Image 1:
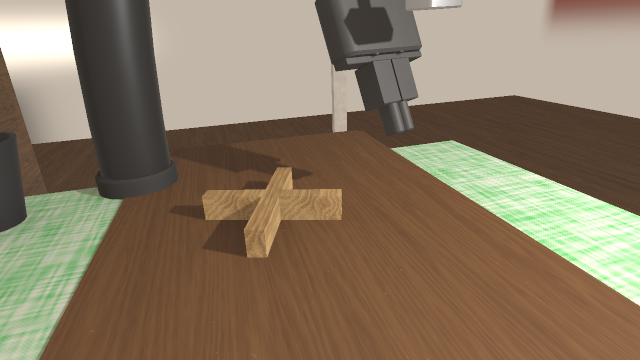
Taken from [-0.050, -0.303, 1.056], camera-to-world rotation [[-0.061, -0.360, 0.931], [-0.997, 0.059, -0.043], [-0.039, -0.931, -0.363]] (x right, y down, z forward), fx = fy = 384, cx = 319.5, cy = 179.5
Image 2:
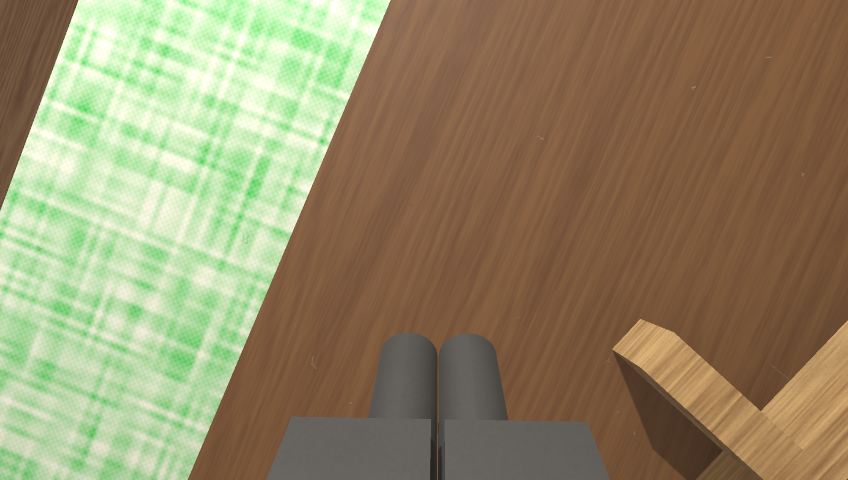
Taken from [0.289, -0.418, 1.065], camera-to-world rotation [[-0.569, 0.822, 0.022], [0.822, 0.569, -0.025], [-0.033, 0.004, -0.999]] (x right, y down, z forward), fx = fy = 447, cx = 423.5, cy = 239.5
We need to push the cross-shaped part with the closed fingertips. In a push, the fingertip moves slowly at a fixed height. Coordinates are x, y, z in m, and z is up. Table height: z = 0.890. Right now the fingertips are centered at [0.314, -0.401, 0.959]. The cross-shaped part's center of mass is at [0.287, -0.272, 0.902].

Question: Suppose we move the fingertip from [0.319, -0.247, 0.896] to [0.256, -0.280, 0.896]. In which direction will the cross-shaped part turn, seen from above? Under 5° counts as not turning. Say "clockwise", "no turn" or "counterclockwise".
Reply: counterclockwise
